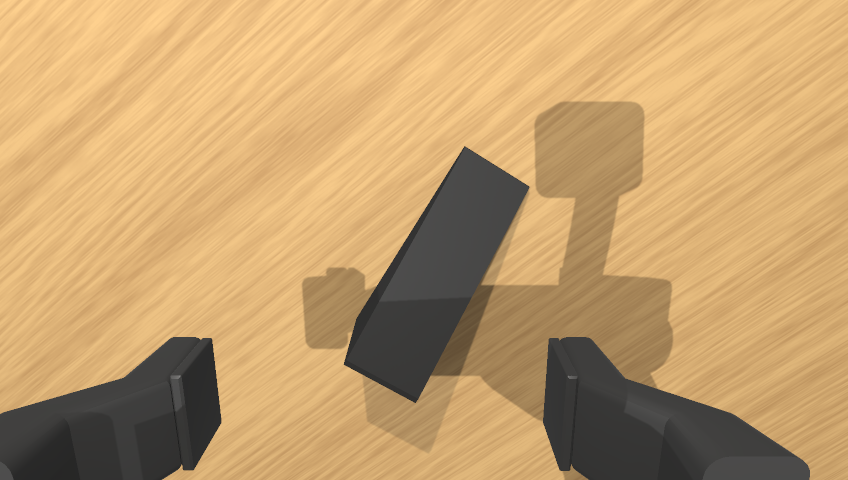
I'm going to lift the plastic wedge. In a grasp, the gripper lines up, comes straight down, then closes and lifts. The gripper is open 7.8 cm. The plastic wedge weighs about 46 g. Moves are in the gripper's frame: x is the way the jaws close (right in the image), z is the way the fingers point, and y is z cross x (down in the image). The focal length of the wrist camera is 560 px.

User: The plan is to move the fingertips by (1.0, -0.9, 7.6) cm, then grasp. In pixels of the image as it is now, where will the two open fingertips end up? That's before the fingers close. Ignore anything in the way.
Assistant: (315, 250) and (529, 250)

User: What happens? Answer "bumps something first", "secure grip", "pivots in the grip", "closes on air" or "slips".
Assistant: slips
